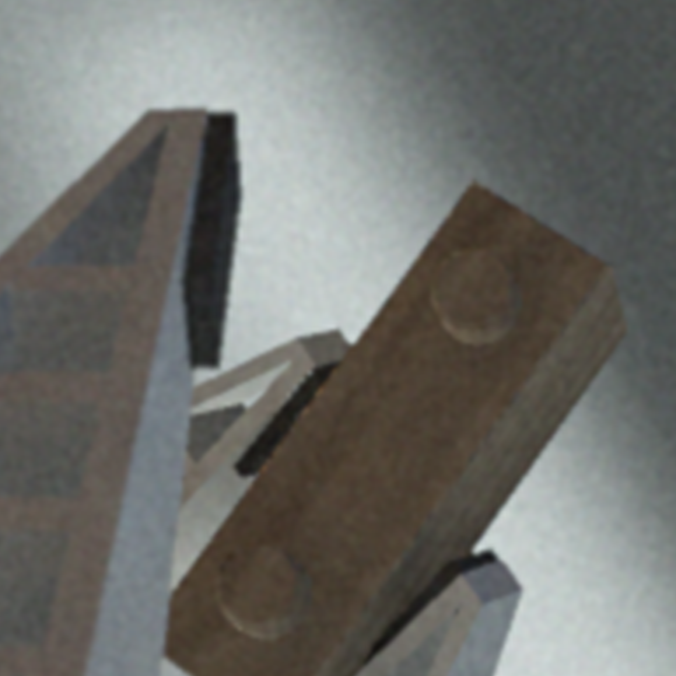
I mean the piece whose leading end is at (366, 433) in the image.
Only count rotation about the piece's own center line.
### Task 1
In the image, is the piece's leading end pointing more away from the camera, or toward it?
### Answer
toward
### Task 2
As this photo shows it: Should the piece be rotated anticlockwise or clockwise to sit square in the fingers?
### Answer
clockwise
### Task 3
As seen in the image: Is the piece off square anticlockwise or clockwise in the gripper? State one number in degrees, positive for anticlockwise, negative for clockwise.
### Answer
20
